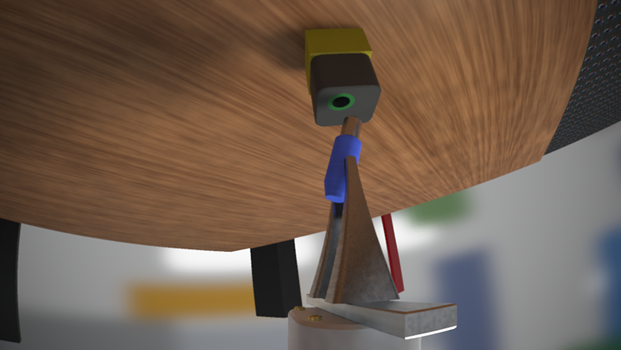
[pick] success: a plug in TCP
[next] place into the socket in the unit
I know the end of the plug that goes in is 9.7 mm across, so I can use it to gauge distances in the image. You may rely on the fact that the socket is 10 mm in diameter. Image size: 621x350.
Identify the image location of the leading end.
[353, 119]
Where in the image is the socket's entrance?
[341, 102]
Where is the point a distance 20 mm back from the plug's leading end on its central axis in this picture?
[345, 152]
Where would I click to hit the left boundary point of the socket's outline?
[332, 104]
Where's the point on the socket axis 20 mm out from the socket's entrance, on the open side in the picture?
[348, 133]
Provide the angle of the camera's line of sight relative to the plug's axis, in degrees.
55°
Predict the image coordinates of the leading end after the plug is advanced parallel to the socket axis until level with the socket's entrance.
[348, 100]
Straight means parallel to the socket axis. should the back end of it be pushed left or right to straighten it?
right
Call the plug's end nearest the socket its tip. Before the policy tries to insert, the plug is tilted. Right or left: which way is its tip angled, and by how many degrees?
Right, 21 degrees
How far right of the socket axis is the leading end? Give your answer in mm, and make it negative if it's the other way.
4.2
